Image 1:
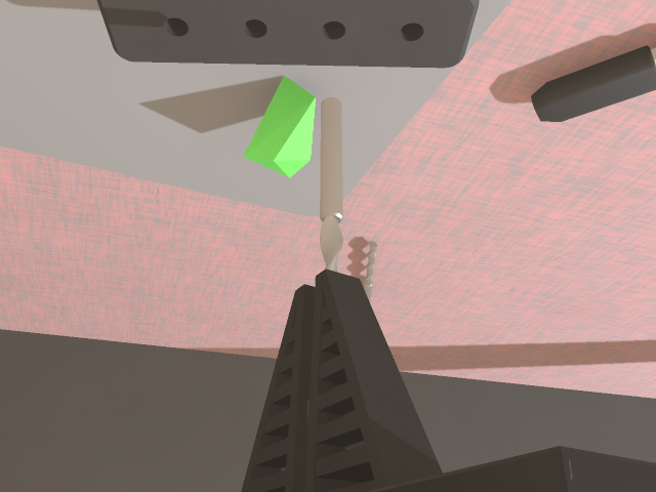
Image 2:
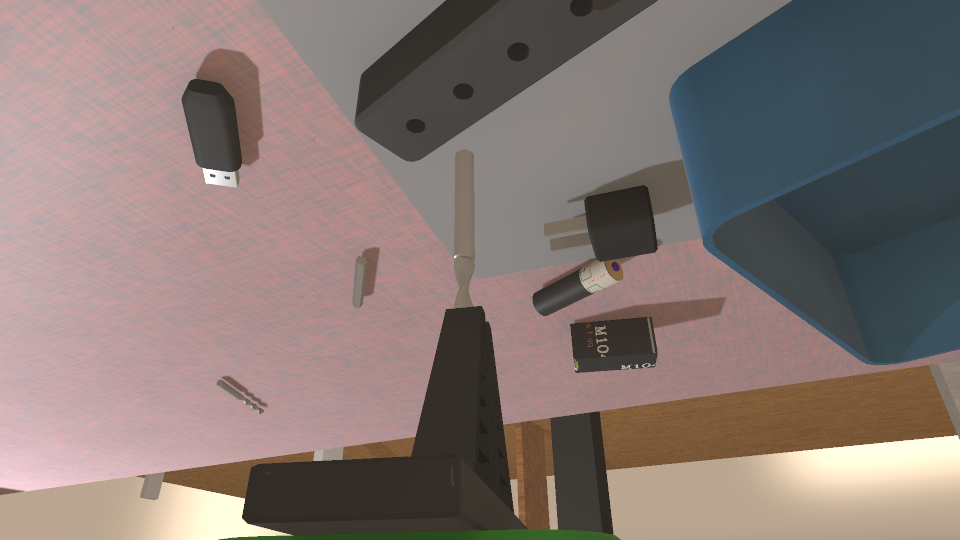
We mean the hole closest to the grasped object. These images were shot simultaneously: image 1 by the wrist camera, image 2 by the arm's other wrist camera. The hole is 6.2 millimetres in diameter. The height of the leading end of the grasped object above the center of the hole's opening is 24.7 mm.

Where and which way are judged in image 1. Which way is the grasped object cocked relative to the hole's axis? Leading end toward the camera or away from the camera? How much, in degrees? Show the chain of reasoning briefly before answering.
If it were straight, the grasped object would be seen about 48° from end-on
It's seen about 48° from end-on
Its tail end leans 48 - 48 = 0°
So: 0 degrees
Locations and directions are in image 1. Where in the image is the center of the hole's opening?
[333, 30]
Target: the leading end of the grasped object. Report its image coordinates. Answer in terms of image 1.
[331, 103]
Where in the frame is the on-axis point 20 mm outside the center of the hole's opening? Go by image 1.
[334, 88]
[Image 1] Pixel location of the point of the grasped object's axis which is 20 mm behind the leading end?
[331, 170]
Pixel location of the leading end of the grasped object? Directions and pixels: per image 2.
[464, 154]
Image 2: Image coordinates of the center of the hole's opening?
[463, 91]
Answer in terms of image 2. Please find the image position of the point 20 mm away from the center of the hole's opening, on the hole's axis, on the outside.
[463, 143]
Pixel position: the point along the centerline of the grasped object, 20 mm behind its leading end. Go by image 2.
[464, 215]
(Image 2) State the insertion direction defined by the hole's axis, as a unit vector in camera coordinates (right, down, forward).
[0.00, -0.87, 0.50]
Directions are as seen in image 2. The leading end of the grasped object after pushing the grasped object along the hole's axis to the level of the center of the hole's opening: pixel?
[464, 90]
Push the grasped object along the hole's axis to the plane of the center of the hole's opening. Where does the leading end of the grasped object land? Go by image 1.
[331, 31]
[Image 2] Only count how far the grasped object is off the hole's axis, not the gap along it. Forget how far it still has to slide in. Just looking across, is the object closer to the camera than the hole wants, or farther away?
closer
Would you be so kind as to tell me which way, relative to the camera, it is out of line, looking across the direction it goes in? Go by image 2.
Toward the camera
